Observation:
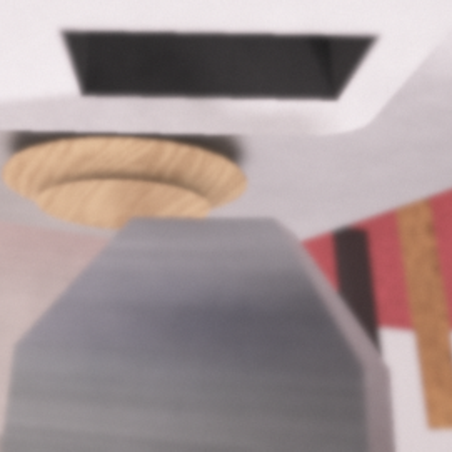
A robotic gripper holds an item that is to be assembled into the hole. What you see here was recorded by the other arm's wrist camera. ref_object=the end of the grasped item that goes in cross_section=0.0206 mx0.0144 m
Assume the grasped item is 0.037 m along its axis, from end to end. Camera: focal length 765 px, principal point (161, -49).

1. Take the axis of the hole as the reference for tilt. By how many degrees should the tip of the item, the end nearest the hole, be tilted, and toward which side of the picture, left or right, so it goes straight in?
2.0° to the left
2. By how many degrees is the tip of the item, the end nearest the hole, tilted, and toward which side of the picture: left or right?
2.0° to the right
